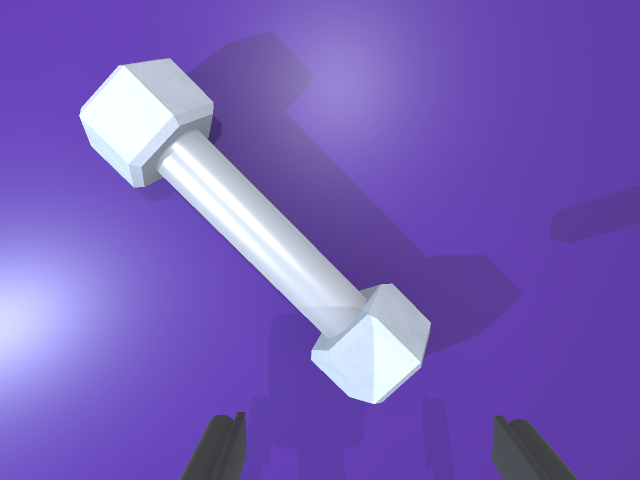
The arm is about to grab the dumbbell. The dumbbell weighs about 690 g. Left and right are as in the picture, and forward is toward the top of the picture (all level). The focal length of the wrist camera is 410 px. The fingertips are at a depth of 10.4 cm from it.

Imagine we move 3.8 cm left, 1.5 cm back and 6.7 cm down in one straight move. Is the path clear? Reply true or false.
false

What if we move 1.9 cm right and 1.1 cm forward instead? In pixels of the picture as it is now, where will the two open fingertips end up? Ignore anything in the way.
(322, 395) and (574, 398)

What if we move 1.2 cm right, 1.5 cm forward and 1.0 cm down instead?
(295, 362) and (525, 364)
